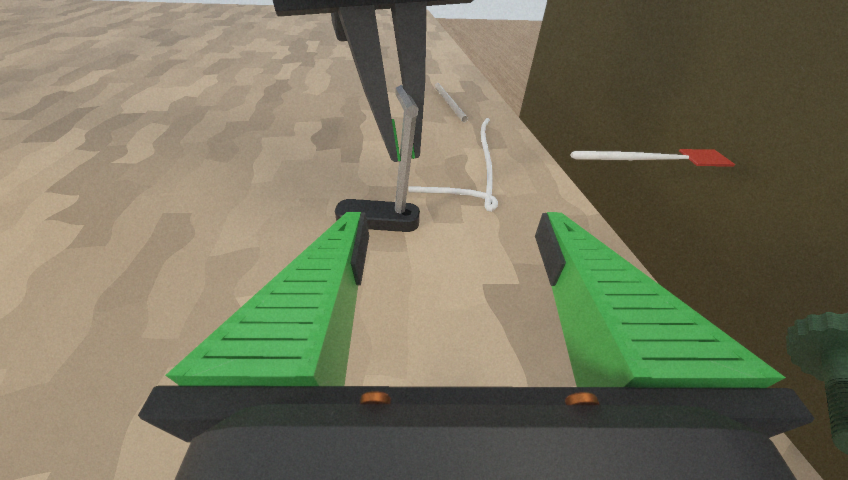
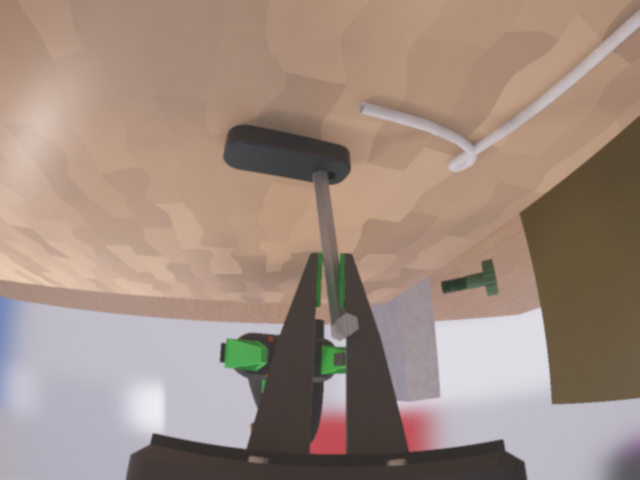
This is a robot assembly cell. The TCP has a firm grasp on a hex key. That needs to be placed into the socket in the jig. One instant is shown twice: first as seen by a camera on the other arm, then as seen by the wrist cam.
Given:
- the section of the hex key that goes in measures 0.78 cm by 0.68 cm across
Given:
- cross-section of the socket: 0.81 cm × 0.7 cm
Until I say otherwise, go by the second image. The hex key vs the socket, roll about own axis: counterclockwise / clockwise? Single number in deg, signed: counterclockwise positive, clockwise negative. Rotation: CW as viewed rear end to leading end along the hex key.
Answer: 19

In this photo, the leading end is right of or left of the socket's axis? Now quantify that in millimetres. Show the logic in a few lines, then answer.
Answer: Leading end at x=319, y=173, socket at x=328, y=175
Gap along the axis ≈ 0.5 mm
Pushed straight in, it lands at x=319, y=173
Its miss has a component of 8.8 px left
Scale that way ≈ 2.04 px/mm
Offset = 8.8 / 2.04 = 4.3 mm
=> 4.3 mm left

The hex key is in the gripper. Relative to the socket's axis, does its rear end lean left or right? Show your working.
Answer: Leading end at x=319, y=173
50 mm back along its center line: x=332, y=273
If it were straight, that would be at x=322, y=272
The difference has a component of 9.9 px right
At about 2.36 px/mm, that's 9.9 / 2.36 = 4.2 mm
Its rear end leans asin(4.2 / 50) = 5° that way, so its leading end points left
=> right

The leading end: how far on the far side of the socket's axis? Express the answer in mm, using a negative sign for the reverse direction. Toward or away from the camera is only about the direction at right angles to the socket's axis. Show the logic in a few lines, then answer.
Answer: The second image: leading end at x=319, y=173, socket at x=328, y=175
The first image: leading end at x=399, y=210, socket at x=406, y=212
Let g be the gap along the axis, d the offset away from the second image's camera, and s the offset to the right in the second image
s ≈ -4.3 mm
In the second image it looks -1.2 mm out along the axis: 0.83 g + 0.56 d + 0.01 s = -1.2
In the first image it looks 1.2 mm out along the axis: 0.78 g - 0.59 d + 0.19 s = 1.2
Solving: g = 0.5 mm, d = -2.8 mm
=> -2.8

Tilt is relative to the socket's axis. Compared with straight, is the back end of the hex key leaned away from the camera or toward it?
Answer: Away from the camera

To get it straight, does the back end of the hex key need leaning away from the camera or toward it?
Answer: Toward the camera
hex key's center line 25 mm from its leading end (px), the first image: x=402, y=182
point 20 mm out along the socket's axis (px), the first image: x=406, y=189
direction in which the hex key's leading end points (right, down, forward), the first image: [-0.14, 0.72, 0.68]
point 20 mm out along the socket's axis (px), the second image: x=330, y=211
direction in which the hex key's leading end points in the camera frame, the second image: [-0.12, -0.93, 0.35]
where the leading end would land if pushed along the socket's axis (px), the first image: x=399, y=211

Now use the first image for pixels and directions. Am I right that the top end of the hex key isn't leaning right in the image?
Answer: No
